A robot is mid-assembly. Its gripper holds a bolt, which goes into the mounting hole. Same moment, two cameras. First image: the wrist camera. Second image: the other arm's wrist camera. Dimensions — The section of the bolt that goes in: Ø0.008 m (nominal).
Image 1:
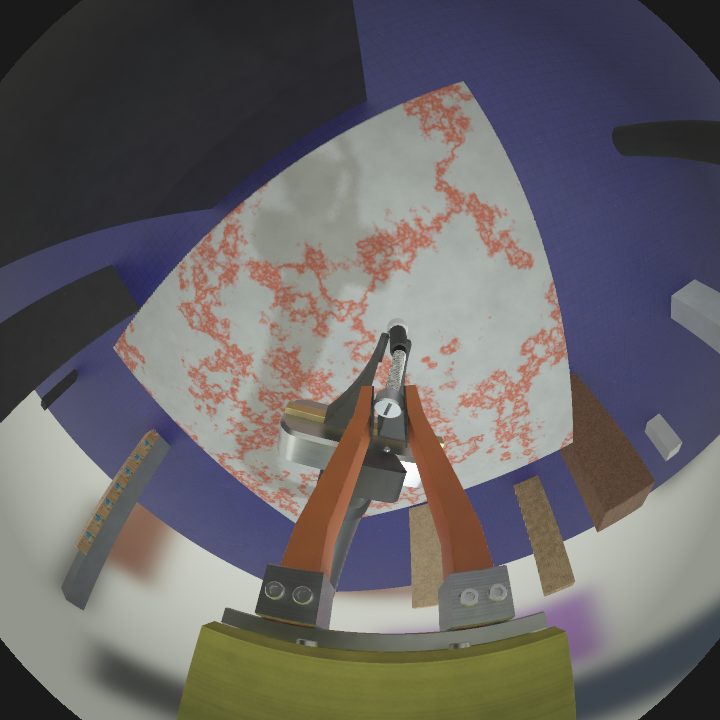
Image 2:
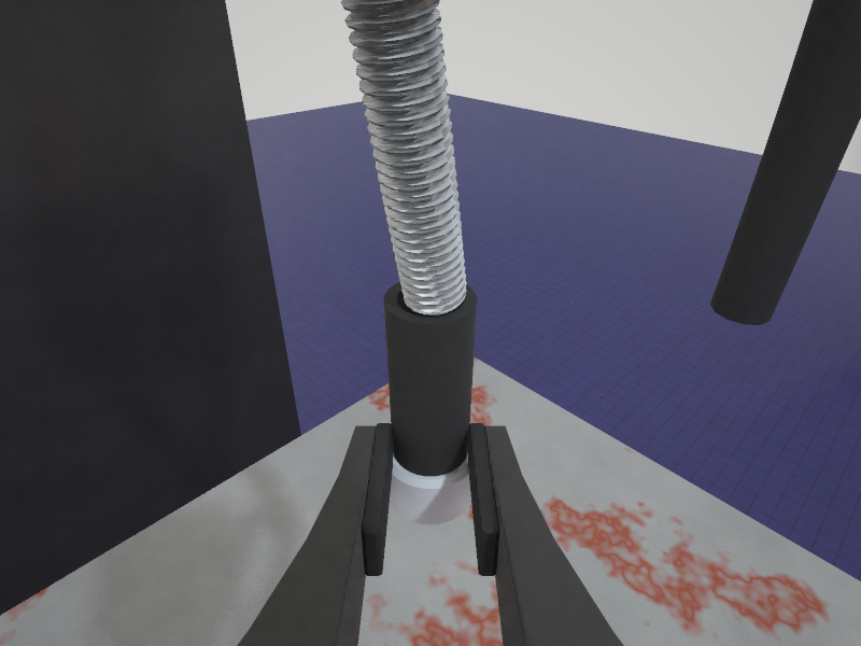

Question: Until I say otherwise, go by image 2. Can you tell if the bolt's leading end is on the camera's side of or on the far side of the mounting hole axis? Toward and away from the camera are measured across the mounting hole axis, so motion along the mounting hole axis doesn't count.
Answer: camera's side
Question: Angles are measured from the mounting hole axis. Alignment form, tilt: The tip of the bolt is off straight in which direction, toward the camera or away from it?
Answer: The tip is off straight by 12.3° away from the camera.
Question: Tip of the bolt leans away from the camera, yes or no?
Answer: Yes
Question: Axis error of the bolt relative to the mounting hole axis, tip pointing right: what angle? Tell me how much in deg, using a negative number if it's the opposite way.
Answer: +6.7
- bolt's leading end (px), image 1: (399, 354)
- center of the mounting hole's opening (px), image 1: (399, 351)
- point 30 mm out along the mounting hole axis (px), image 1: (401, 378)
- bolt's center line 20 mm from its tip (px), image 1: (395, 376)
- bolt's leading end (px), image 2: (435, 294)
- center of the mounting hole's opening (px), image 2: (430, 298)
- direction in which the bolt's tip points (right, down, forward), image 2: [0.12, 0.69, 0.71]
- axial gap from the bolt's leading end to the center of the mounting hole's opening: 0.0014 m
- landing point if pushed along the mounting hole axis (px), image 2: (435, 304)
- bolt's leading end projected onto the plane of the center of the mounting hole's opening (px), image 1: (399, 353)
